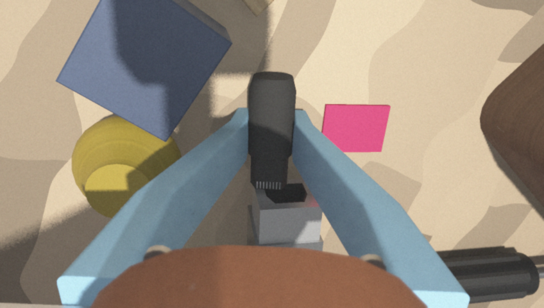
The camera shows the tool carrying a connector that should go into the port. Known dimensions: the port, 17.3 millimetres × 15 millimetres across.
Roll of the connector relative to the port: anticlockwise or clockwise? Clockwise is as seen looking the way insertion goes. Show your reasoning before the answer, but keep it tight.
Across its leading end, its midline runs from (250, 181) to (286, 182)
Matched to the port, that would run from (250, 182) to (286, 180)
So it's rolled about 10° clockwise
Final answer: Clockwise
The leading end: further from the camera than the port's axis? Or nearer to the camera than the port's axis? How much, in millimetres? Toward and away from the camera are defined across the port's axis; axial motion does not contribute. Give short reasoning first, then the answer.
Leading end at (268, 181), port at (286, 193)
Gap along the axis ≈ 1.2 mm
Pushed straight in, it lands at (268, 183)
Its miss has a component of 8.0 px further from the camera
Scale that way ≈ 1.1 px/mm
Offset = 8.0 / 1.1 = 7.3 mm
Final answer: Further, 7.3 mm
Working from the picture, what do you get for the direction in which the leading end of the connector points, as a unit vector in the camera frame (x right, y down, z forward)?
[-0.04, 0.90, 0.43]
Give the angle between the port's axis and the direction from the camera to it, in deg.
59°
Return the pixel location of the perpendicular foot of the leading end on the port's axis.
(286, 190)
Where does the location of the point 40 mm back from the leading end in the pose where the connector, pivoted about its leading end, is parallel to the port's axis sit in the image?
(272, 98)
